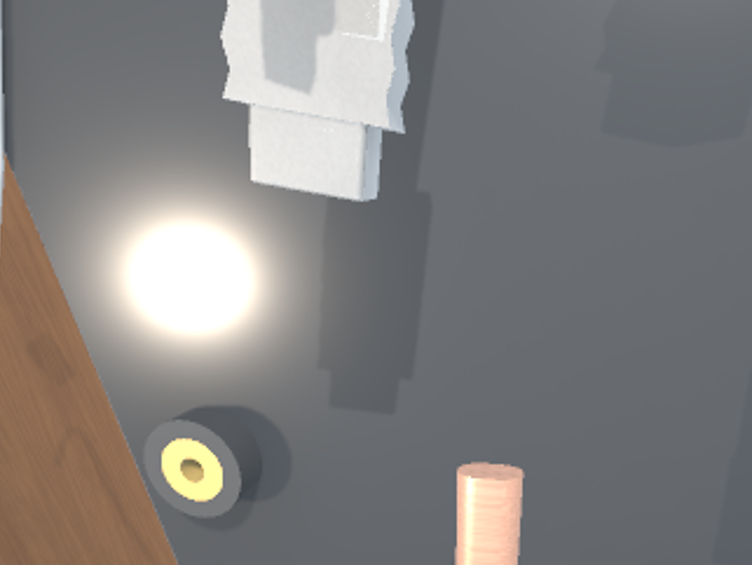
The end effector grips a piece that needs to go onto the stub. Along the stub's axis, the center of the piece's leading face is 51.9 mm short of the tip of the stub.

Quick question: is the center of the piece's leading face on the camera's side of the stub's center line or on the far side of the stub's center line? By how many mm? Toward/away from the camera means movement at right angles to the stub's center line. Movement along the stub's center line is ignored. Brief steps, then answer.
Leading end at (317, 190), stub at (490, 471)
Gap along the axis ≈ 51.9 mm
Pushed straight on, it lands at (336, 457)
Its miss has a component of 14.5 px away from the camera
Scale that way ≈ 1.44 px/mm
Offset = 14.5 / 1.44 = 10.1 mm
Answer: Far side, 10.1 mm
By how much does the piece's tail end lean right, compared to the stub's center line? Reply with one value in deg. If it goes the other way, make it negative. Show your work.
Leading end at (317, 190)
20 mm back along its center line: (321, 58)
If it were straight, that would be at (307, 58)
The difference has a component of 14.8 px right
At about 5.87 px/mm, that's 14.8 / 5.87 = 2.5 mm
Its tail end leans asin(2.5 / 20) = 7° that way, so its leading end points left
Answer: 7
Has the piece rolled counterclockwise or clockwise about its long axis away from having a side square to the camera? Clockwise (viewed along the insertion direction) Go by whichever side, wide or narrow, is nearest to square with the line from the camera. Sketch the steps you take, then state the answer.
Across its leading end, its midline runs from (263, 181) to (370, 200)
Square to the camera, that would run from (261, 181) to (371, 199)
So it's rolled about 15° clockwise
Answer: Clockwise
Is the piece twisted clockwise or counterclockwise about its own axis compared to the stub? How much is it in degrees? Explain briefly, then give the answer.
Across its leading end, its midline runs from (263, 181) to (370, 200)
Matched to the stub, that would run from (266, 181) to (368, 200)
So it's rolled about 8° counterclockwise
Answer: Counterclockwise, 8°
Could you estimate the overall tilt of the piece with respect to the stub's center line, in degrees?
9°
